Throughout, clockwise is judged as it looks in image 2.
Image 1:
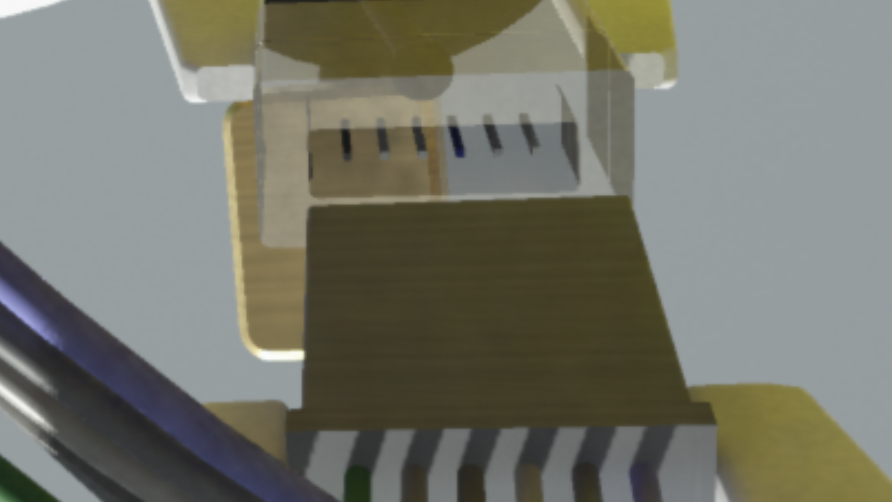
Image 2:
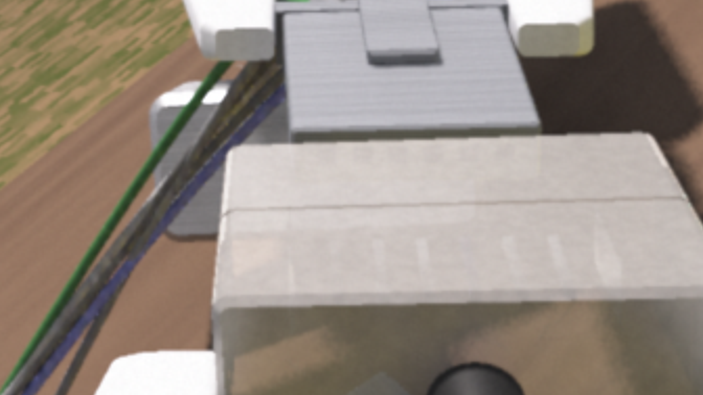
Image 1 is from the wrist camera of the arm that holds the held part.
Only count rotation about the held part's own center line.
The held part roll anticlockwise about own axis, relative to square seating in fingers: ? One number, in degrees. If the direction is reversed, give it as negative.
0

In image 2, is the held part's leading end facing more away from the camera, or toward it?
Toward
